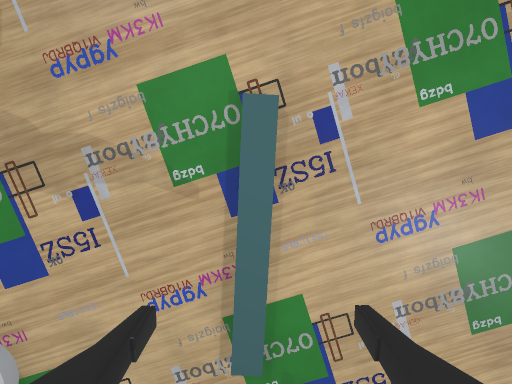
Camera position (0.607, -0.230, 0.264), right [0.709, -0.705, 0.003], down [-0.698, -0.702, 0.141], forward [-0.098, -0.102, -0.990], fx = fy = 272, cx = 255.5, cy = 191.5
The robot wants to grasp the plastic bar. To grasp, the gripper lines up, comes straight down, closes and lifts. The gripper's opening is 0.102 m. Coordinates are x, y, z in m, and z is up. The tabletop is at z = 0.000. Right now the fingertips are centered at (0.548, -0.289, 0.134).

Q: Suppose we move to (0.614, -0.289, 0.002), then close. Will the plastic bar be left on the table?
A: Yes.

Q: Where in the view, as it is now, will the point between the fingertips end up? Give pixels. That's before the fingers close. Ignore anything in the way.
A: (303, 191)

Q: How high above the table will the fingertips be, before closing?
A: 0.002 m

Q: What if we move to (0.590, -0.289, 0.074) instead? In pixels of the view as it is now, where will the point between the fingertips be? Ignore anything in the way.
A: (295, 228)

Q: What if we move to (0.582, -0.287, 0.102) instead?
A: (292, 247)
